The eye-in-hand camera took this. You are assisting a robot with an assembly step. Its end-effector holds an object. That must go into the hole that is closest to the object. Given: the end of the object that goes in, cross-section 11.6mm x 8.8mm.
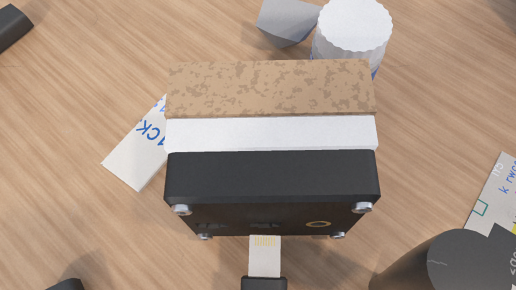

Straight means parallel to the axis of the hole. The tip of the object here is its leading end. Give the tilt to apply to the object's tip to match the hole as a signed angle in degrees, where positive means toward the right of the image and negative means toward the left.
-2°

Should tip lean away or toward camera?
away

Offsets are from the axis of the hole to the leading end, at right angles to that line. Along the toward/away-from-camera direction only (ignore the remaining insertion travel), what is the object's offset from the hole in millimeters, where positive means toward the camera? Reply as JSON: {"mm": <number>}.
{"mm": -3}

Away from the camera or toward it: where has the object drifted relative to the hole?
Away from it
